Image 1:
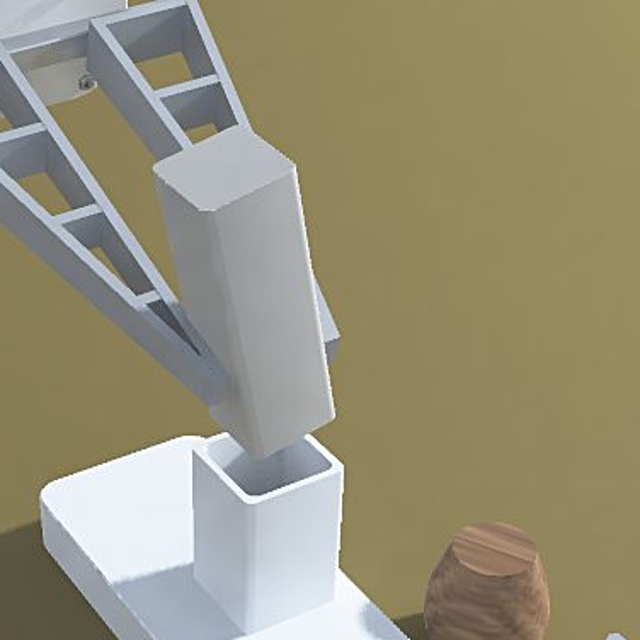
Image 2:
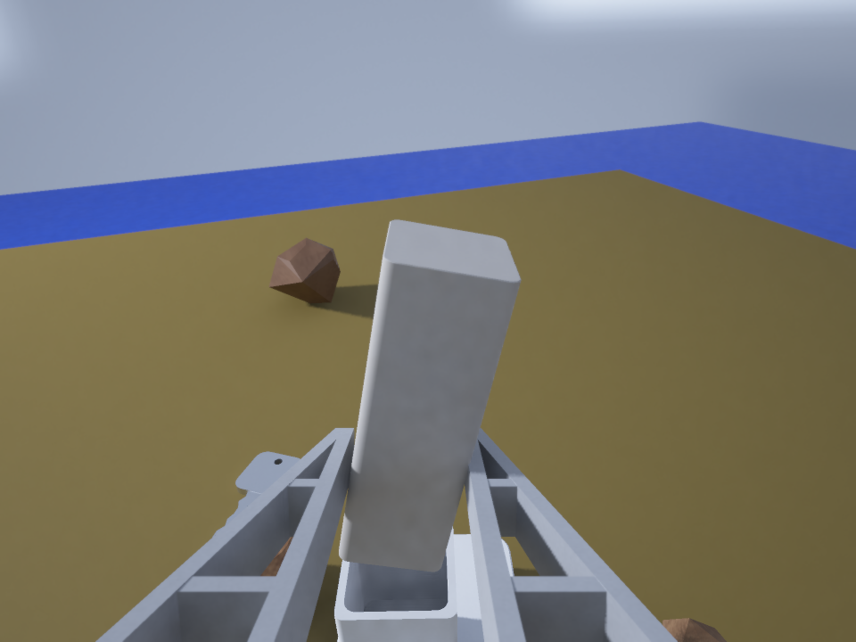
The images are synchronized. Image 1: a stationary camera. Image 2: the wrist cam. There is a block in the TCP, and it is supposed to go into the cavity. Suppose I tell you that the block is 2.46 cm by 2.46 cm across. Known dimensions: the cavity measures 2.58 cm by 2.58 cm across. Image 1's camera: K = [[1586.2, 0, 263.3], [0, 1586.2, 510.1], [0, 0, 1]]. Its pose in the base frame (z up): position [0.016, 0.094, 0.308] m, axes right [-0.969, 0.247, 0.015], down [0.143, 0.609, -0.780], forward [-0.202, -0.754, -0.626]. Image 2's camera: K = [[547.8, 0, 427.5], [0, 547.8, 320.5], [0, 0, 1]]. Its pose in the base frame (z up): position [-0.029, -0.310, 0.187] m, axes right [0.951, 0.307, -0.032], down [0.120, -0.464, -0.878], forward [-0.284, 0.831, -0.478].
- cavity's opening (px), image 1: (267,456)
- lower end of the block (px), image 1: (271,414)
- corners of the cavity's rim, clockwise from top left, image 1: (199,446), (282,417), (336,467), (251,499)
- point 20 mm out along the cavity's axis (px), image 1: (268,392)
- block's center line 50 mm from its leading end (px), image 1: (240,256)
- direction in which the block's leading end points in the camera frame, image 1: [0.15, 0.68, 0.71]
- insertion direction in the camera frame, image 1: [-0.02, 0.78, 0.63]
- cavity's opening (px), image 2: (398,564)
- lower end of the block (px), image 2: (392,525)
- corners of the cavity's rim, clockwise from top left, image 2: (354,526), (445,524), (448,610), (342,612)
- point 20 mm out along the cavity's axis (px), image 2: (393,510)
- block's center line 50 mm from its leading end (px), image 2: (427,357)
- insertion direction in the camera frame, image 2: [0.03, 0.88, 0.48]
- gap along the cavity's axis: 13.7 mm
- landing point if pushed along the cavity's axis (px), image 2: (396,561)
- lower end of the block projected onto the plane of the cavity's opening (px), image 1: (270,457)
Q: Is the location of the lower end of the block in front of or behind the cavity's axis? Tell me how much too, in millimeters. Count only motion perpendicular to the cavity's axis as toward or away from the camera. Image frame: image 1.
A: in front, 0.5 mm
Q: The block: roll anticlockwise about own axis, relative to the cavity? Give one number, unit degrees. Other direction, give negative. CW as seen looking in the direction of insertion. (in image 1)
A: 0
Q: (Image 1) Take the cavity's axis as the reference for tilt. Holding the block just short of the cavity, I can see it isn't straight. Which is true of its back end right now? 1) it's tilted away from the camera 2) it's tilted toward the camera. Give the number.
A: 2
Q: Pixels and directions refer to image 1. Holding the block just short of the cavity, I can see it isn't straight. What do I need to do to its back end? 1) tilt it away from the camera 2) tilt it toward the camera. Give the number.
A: 1
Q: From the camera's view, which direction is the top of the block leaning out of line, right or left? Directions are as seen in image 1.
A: Left
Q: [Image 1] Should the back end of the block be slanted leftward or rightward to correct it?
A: It should be slanted rightward.
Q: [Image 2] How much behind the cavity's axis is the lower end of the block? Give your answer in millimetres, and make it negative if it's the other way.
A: 1.0
